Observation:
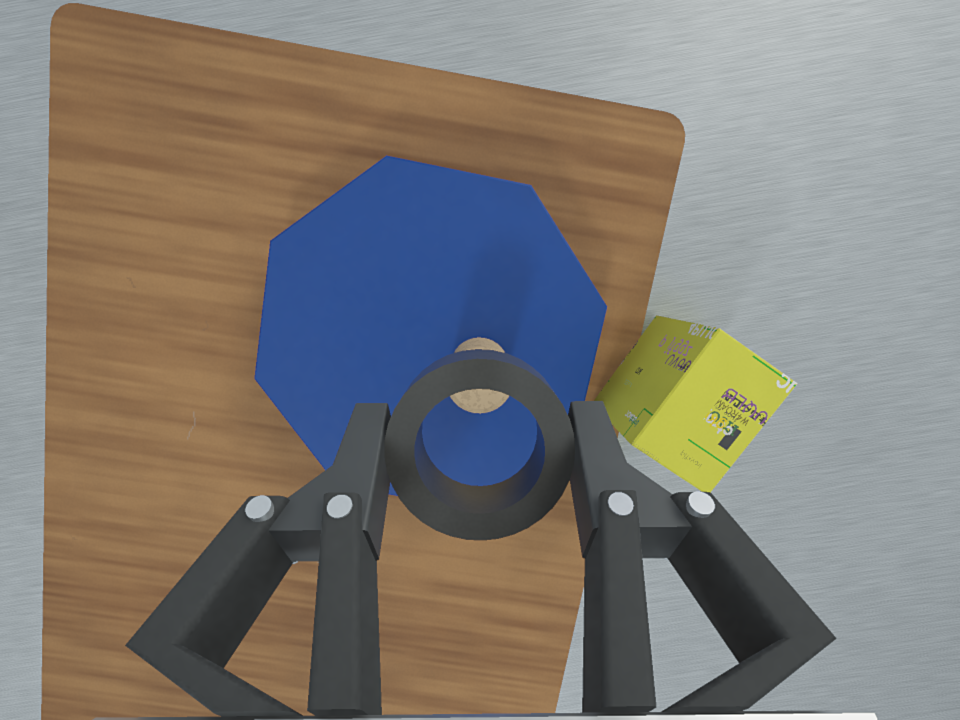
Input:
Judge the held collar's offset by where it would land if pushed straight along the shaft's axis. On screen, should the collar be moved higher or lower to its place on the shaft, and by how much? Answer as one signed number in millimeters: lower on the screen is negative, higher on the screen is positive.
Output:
+3.9 mm

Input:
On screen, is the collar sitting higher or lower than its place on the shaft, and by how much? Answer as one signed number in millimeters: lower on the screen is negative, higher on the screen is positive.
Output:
-3.9 mm
